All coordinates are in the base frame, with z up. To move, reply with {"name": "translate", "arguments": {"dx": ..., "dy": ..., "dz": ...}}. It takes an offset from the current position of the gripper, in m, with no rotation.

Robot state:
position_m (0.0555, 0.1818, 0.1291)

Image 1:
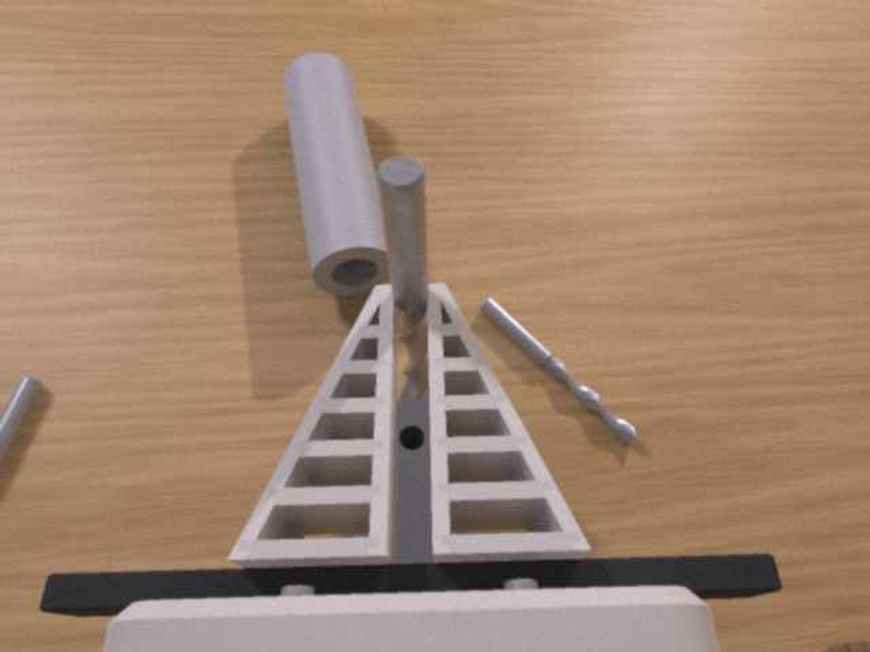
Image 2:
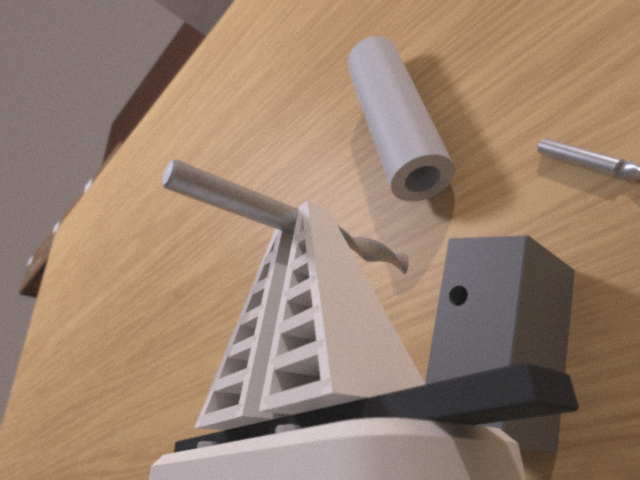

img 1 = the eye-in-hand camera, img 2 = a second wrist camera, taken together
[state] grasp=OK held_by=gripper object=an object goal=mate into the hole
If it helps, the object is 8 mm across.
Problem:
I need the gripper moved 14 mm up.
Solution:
{"name": "translate", "arguments": {"dx": 0.0000, "dy": 0.0000, "dz": 0.0140}}
